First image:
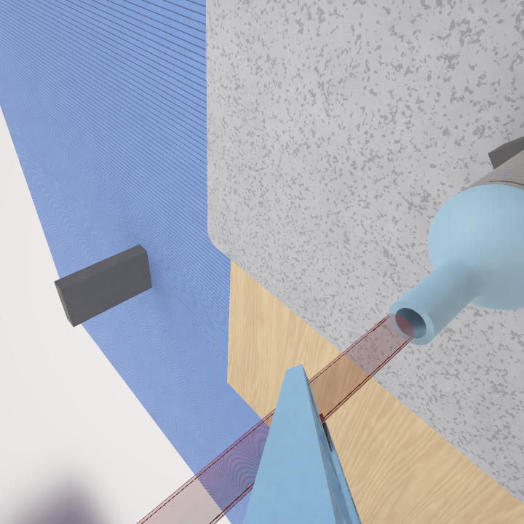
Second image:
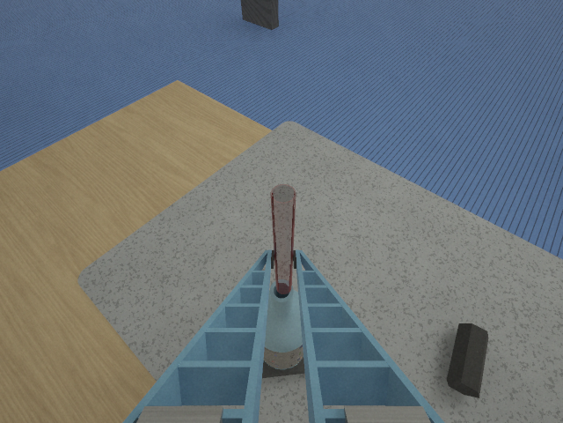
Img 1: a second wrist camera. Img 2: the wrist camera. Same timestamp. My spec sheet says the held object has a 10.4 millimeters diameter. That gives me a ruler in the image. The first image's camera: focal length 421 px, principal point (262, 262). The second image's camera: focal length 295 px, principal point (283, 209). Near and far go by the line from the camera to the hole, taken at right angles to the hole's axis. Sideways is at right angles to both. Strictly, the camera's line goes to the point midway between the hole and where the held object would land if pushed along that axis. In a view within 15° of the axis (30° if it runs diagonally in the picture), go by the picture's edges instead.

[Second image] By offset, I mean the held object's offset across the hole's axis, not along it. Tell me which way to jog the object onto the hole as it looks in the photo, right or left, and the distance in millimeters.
Left, 1.5 millimeters

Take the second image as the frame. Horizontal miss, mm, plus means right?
1.5 mm

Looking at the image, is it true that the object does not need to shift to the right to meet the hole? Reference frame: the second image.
Yes
